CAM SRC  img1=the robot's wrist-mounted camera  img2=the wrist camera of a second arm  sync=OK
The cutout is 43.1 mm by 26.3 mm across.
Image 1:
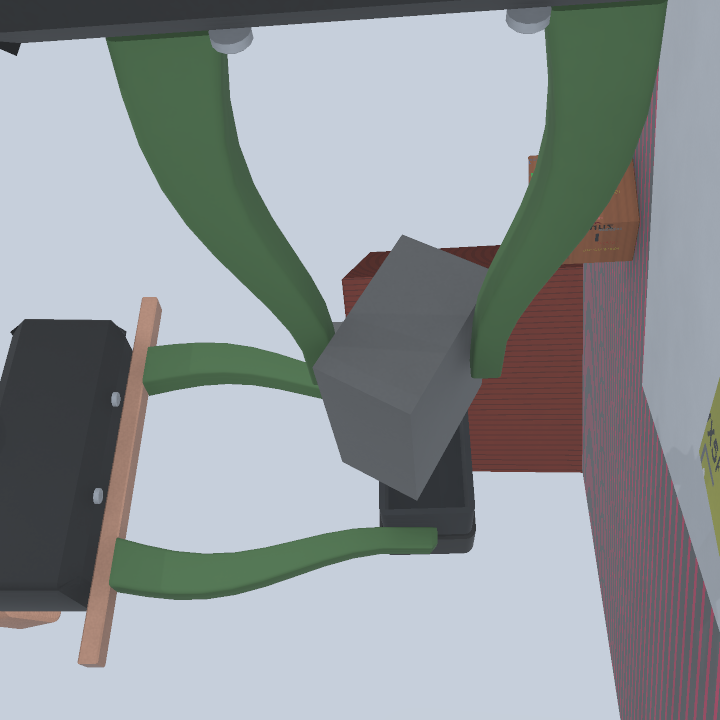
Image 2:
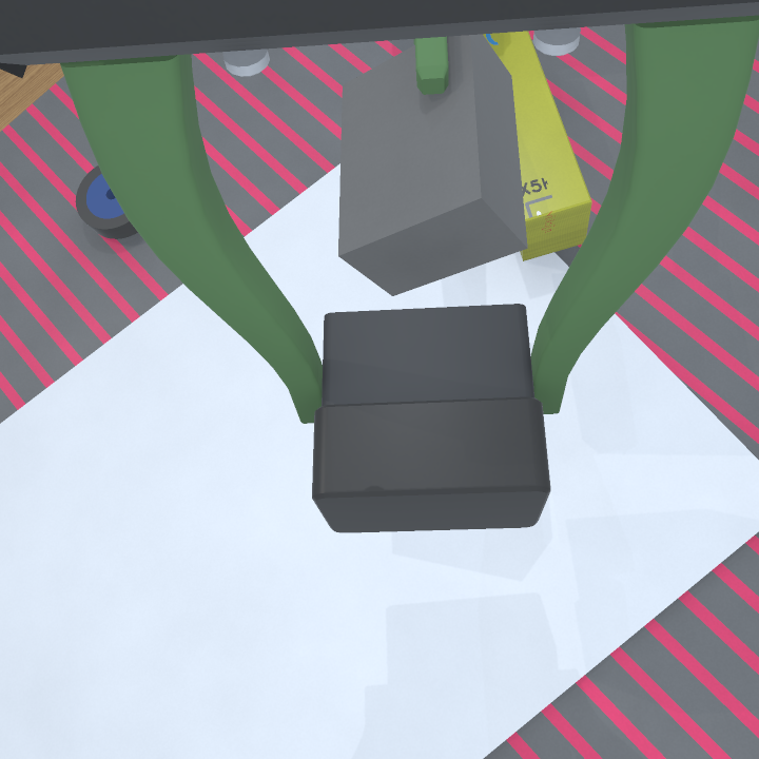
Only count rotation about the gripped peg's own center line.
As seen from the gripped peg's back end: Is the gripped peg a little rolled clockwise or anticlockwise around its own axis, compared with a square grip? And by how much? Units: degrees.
30° clockwise
